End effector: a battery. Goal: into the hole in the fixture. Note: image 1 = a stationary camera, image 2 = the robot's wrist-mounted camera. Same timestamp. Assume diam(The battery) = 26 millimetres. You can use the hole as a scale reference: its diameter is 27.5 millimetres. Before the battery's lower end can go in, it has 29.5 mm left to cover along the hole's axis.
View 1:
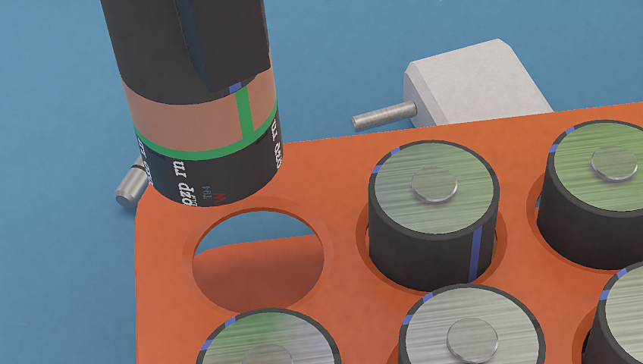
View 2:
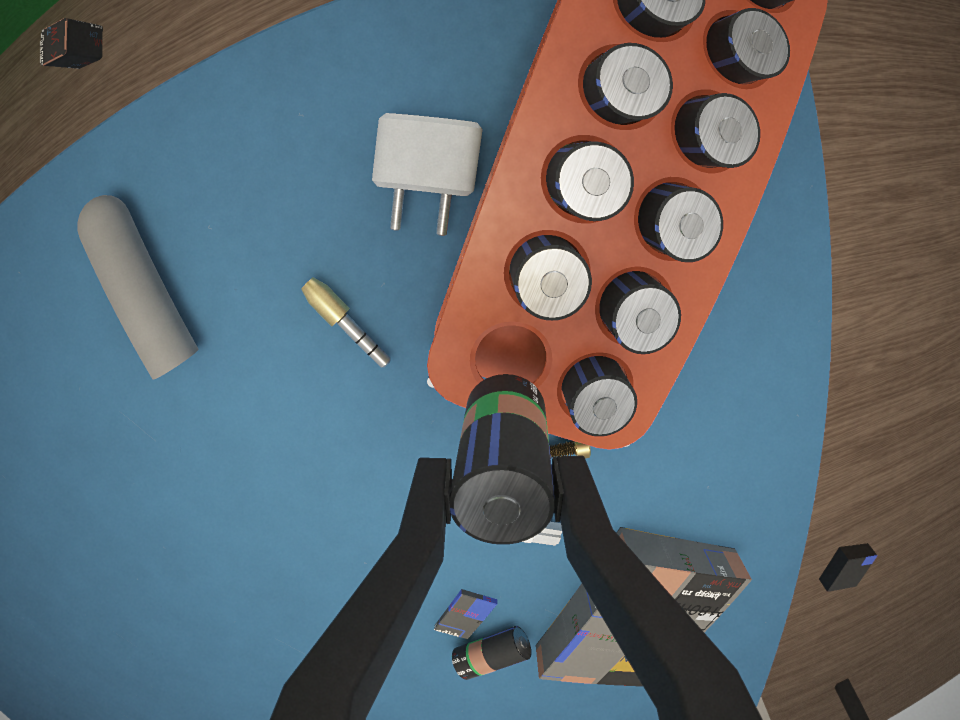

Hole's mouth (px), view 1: [257, 254]
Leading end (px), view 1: [214, 157]
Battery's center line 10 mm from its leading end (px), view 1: [206, 118]
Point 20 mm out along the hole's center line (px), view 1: [248, 193]
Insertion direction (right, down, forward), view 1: [0.04, 0.64, 0.76]
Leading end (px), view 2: [505, 409]
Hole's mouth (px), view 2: [511, 360]
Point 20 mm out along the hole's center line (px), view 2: [514, 384]
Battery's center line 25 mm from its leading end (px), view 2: [504, 451]
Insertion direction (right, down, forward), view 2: [0.00, -0.40, 0.92]
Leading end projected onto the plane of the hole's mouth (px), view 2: [501, 371]
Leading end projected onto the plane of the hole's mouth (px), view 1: [230, 251]
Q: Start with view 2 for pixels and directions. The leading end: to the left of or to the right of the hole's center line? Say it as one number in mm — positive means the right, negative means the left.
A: -4
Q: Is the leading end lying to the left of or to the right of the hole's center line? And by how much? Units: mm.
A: 4 mm left
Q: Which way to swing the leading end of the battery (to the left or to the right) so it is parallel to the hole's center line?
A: Left
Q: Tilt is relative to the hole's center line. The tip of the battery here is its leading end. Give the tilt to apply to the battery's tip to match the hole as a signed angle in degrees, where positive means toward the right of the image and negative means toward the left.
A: -4°
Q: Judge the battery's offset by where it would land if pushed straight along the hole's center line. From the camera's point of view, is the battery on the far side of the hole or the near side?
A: The far side
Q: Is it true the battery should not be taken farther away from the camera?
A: Yes
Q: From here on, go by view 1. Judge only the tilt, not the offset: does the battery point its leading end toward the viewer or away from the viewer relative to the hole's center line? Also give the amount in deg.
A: 4° toward
